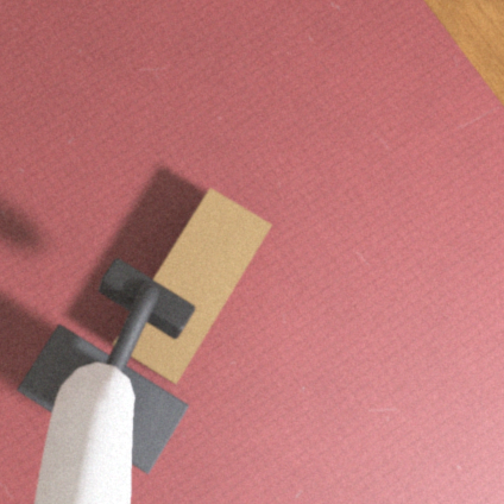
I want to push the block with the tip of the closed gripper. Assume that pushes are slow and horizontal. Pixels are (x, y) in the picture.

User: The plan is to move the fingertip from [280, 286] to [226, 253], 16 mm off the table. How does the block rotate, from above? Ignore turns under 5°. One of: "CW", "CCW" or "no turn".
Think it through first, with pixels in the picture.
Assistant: In the picture, it goes mostly left.
The center of mass is at [192, 287].
The push's line passes above the center of mass.
Pushing left, above the center of mass, turns it counterclockwise.
Answer: CCW
